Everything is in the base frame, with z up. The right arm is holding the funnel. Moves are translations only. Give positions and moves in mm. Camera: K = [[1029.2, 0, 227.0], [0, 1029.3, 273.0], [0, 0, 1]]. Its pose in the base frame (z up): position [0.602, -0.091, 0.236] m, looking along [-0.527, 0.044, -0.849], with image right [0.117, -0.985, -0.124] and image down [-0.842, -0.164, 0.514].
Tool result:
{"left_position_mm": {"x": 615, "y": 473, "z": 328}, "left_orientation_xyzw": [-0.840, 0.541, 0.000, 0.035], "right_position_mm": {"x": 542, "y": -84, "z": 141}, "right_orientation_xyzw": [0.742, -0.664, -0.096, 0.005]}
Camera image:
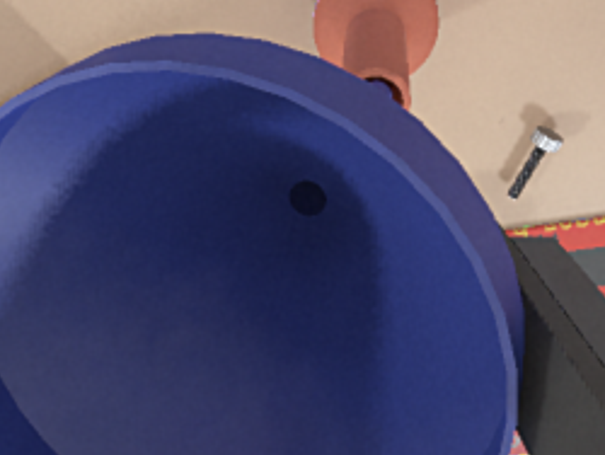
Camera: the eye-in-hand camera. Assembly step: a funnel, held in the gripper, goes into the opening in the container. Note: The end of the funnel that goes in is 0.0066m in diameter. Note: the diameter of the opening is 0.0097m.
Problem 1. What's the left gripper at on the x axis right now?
615 mm

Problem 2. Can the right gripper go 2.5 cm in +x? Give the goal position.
{"x": 567, "y": -84, "z": 141}

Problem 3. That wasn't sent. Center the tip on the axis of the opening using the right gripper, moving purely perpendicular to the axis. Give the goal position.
{"x": 540, "y": -84, "z": 141}

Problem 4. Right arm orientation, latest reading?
[0.742, -0.664, -0.096, 0.005]
